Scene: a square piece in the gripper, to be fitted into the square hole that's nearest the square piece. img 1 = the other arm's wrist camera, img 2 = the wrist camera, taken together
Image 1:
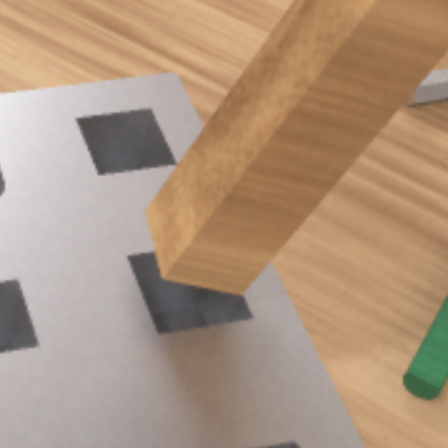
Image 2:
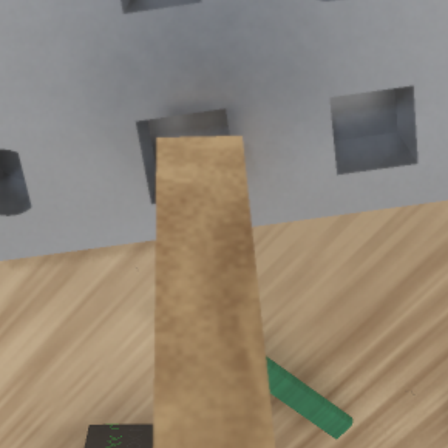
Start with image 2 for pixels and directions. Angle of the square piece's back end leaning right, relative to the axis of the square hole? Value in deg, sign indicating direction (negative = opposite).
3
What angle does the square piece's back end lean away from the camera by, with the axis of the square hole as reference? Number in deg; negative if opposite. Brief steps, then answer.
Leading end at [199, 169]
50 mm back along its center line: [209, 387]
If it were straight, that would be at [196, 297]
The difference has a component of 100.9 px farther from the camera
At about 5.97 px/mm, that's 100.9 / 5.97 = 16.9 mm
Its back end leans asin(16.9 / 50) = 20° that way, so its leading end points closer to the camera
So: 20
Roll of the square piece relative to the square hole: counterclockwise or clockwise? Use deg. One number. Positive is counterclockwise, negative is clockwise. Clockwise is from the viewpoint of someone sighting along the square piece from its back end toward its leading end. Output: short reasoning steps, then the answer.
Across its leading end, its midline runs from [158, 170] to [241, 168]
Matched to the square hole, that would run from [159, 174] to [240, 163]
So it's rolled about 8° clockwise
So: -8
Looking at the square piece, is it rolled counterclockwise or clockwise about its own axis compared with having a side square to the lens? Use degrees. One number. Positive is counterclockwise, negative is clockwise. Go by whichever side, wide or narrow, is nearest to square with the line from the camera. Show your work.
Across its leading end, its midline runs from [158, 170] to [241, 168]
Square to the camera, that would run from [158, 171] to [241, 167]
So it's rolled about 2° clockwise
So: -2
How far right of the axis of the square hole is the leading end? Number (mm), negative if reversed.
2.5
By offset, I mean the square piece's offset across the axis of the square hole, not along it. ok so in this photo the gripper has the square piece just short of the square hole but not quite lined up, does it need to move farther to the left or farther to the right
farther to the left
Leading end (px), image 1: [192, 252]
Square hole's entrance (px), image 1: [189, 286]
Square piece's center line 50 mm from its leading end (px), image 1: [355, 42]
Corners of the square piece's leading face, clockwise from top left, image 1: [144, 210], [220, 227], [241, 295], [162, 278]
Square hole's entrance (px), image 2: [187, 157]
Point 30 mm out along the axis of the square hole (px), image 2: [183, 219]
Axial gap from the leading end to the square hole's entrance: 6.6 mm
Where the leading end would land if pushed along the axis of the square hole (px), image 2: [200, 157]
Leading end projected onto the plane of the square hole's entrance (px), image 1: [186, 275]
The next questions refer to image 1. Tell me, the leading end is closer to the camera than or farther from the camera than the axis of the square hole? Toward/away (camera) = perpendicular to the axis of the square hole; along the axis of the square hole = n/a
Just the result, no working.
Farther
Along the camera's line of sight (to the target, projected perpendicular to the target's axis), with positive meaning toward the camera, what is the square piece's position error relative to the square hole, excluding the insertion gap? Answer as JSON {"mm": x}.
{"mm": -2.3}
